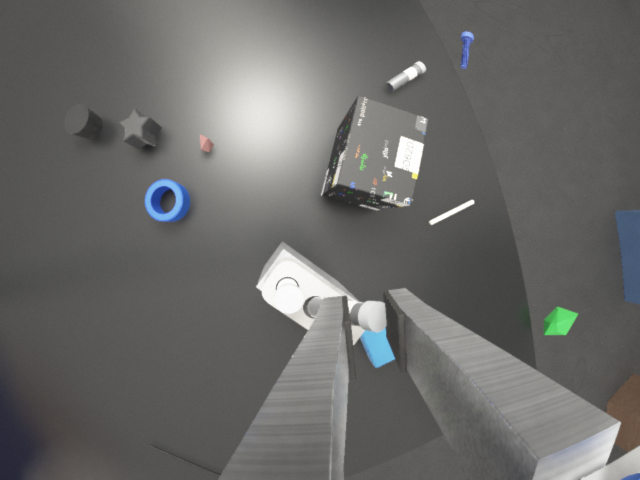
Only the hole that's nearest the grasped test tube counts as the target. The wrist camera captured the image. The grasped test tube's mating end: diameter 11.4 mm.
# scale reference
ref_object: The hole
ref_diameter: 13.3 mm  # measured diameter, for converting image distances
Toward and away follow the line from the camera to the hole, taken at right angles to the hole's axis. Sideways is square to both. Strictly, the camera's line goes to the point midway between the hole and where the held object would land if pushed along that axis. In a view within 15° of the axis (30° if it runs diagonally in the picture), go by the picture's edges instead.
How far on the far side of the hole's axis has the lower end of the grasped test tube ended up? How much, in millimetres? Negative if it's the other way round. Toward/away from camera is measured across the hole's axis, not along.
-0.7
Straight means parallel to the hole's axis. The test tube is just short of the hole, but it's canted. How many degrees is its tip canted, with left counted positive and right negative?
+29.4°
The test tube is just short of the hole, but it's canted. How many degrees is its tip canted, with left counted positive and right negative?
+29.4°
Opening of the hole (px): [314, 307]
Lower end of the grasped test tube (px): [315, 307]
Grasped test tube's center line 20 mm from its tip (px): [338, 310]
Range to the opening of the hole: 18.5 cm
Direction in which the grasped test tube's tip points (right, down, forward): [-0.59, 0.07, 0.80]
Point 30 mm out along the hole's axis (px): [321, 322]
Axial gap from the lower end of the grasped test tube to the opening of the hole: 2.7 mm
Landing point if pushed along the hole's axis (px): [314, 306]
